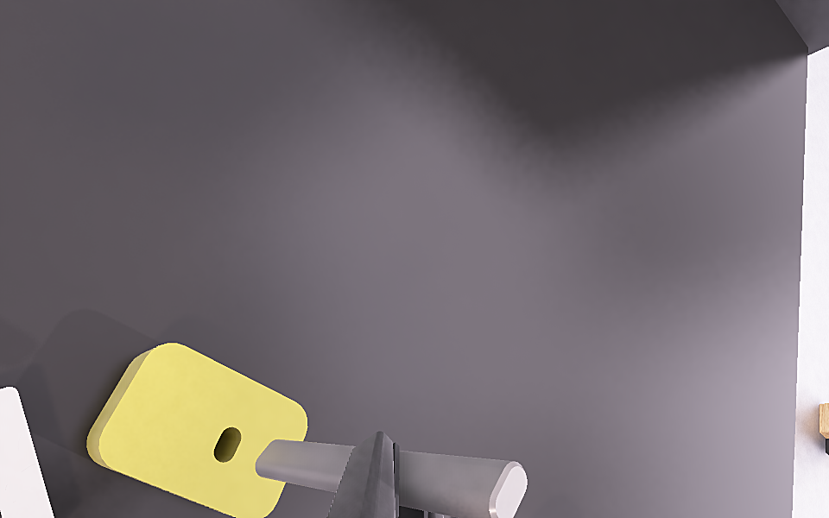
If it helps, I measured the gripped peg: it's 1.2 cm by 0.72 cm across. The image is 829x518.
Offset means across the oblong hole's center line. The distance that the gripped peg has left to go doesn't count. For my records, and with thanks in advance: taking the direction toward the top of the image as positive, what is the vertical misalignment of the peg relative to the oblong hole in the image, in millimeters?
-2.9 mm
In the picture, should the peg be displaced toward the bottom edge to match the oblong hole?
No
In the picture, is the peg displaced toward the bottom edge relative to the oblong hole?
Yes
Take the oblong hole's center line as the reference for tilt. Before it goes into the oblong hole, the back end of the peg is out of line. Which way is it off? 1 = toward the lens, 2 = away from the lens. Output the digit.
2
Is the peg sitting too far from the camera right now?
No
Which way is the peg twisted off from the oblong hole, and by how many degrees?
Clockwise, 18°
